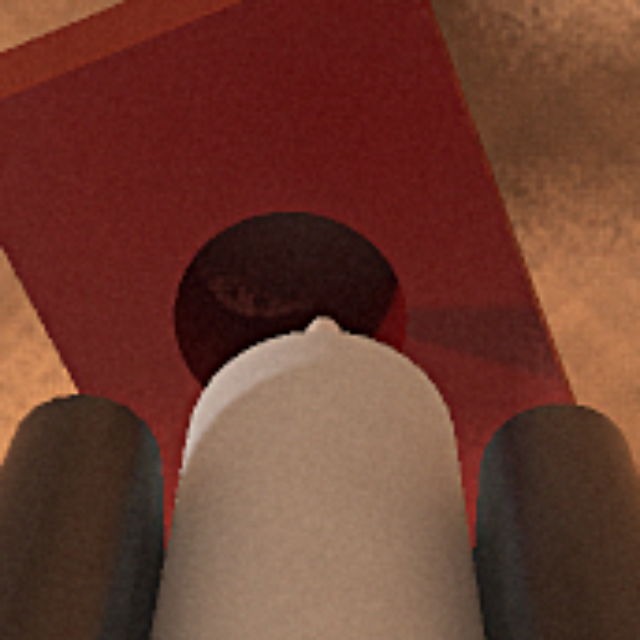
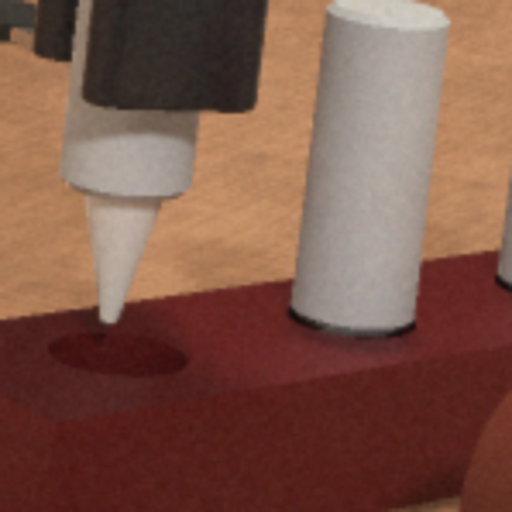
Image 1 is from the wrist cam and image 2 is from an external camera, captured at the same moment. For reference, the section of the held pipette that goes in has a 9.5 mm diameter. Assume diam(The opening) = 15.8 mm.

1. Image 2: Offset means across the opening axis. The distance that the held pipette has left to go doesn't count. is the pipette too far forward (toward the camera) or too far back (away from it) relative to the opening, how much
too far back, 2 mm
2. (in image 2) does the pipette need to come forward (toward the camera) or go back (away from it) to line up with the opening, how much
forward, 2 mm
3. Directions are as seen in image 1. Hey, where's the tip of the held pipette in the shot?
[323, 330]
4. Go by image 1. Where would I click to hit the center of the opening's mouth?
[290, 321]
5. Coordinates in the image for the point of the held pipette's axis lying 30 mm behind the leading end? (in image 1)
[318, 594]
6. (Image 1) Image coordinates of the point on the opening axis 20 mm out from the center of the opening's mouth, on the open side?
[280, 469]
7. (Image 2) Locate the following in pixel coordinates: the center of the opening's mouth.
[118, 354]
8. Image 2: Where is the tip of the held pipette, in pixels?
[109, 320]
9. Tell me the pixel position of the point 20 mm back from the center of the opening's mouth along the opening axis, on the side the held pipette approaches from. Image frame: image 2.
[138, 180]
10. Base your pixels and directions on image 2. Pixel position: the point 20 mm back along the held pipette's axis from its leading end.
[129, 146]
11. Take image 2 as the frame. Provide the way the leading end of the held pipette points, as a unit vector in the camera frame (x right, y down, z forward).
[-0.12, 0.99, 0.06]
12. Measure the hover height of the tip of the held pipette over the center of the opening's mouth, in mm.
3 mm
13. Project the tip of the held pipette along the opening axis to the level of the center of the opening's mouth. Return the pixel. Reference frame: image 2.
[105, 348]
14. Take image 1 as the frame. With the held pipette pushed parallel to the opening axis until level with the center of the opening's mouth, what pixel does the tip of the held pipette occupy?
[323, 310]
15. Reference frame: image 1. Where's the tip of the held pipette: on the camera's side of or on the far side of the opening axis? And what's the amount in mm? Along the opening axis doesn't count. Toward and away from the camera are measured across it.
Camera's side, 1 mm
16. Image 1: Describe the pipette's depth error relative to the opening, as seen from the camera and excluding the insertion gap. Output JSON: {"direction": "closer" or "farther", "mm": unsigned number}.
{"direction": "closer", "mm": 1}
